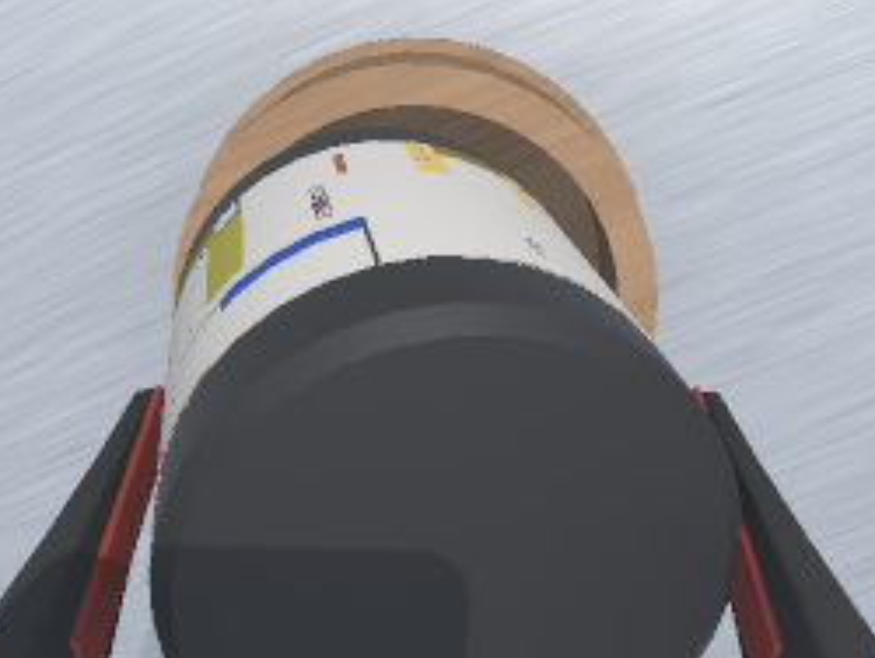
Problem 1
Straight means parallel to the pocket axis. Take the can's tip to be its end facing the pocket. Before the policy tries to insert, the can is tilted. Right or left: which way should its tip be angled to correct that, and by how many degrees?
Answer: Right, 9 degrees

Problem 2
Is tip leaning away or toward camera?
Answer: toward

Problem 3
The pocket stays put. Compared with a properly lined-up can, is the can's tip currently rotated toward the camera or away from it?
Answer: The tip is rotated 4° toward the camera.

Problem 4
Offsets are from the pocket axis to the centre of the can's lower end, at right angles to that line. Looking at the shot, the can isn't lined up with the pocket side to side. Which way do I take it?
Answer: Right
